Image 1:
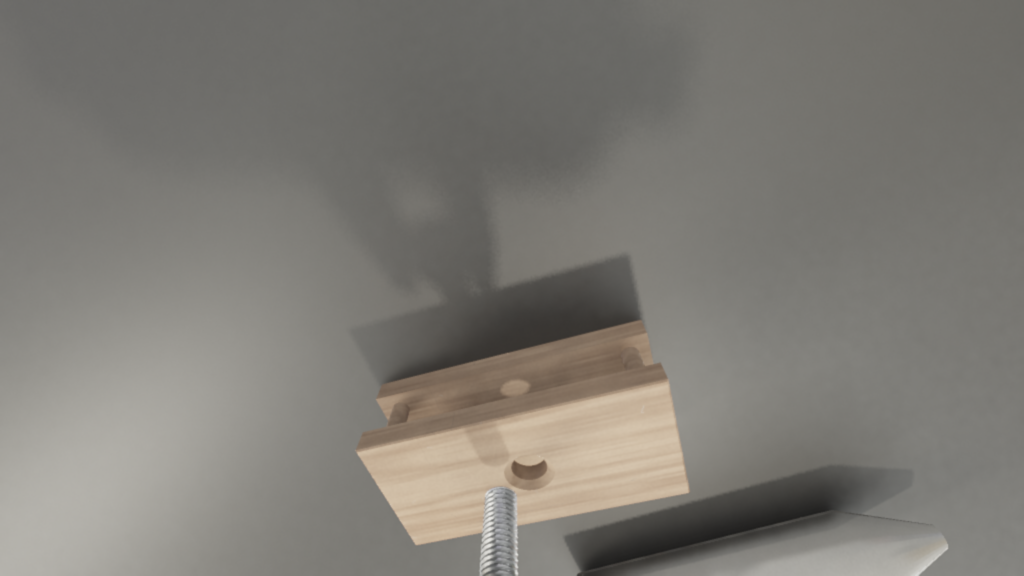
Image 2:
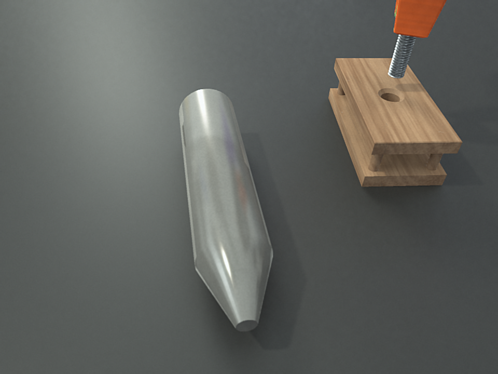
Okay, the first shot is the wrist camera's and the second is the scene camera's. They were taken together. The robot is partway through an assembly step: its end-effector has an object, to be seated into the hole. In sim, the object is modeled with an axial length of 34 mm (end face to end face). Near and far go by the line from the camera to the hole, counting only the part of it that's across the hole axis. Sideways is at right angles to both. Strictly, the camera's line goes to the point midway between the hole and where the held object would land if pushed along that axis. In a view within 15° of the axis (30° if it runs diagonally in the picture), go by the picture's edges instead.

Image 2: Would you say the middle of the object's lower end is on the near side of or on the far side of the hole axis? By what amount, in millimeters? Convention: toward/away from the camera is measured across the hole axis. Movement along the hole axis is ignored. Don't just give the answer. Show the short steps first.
Image 2: tip at [395, 74], hole at [391, 94]
Image 1: tip at [501, 496], hole at [529, 472]
Let g be the gap along the axis, d the offset away from image 2's camera, and s the offset to the right in image 2
s ≈ -0.7 mm
In image 2 it looks 9.7 mm out along the axis: 0.88 g + 0.48 d = 9.7
In image 1 it looks -7.0 mm across the axis (right is positive): -0.98 d + 0.19 s = -7.0
Solving: g = 7.2 mm, d = 7.0 mm
Final answer: far side, 7.0 mm
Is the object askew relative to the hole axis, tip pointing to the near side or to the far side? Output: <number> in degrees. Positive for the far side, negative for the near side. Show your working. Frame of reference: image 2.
If it were straight, the object would be seen about 64° from end-on
It's seen about 64° from end-on
Its rear end leans 64 - 64 = 0°
Final answer: 0
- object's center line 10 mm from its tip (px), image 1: [499, 535]
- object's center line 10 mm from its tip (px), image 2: [401, 56]
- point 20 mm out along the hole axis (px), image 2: [402, 57]
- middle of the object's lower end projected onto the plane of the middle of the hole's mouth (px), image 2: [391, 87]
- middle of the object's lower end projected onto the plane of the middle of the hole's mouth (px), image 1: [501, 471]
